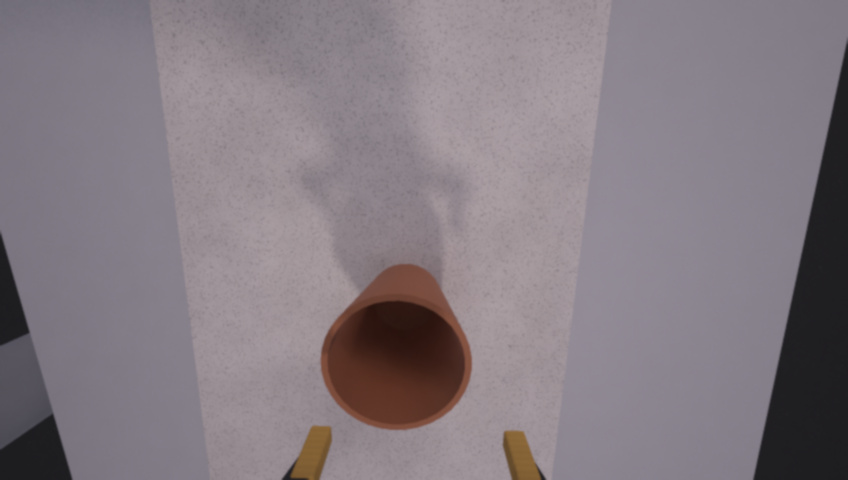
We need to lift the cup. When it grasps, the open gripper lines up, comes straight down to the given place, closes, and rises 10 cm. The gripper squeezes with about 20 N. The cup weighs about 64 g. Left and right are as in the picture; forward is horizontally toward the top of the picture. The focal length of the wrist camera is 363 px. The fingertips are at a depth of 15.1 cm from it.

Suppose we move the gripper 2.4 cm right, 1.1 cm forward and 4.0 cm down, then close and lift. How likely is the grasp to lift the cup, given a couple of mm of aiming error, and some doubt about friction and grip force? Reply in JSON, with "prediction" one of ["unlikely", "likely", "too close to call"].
{"prediction": "too close to call"}
